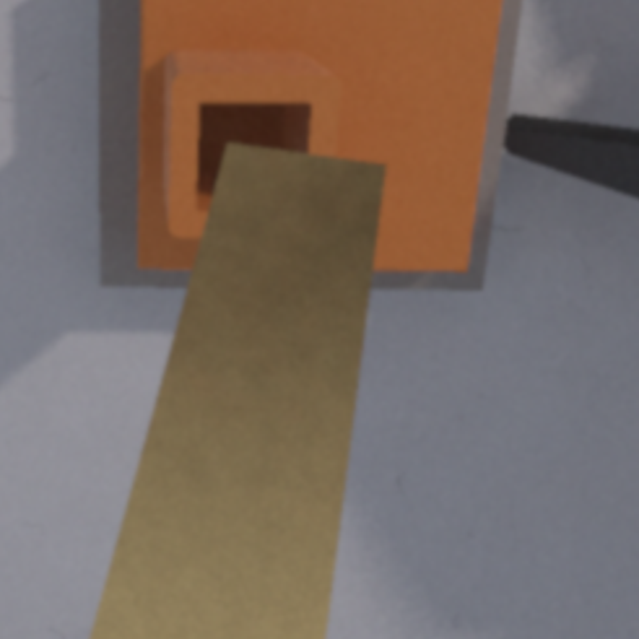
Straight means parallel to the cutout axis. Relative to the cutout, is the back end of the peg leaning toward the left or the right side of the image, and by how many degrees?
Toward the left side, 14 degrees

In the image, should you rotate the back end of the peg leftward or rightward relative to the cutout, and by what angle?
Rightward, 14°

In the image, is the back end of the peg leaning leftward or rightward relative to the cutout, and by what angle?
Leftward, 14°

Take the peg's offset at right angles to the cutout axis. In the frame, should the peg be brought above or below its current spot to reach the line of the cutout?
Below

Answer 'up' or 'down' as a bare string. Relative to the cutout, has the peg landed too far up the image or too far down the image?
up

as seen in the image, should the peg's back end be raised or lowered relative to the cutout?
it should be raised.

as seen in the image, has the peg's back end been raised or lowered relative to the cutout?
it's been lowered.

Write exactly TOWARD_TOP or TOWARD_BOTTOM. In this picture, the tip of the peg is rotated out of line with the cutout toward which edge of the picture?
TOWARD_TOP
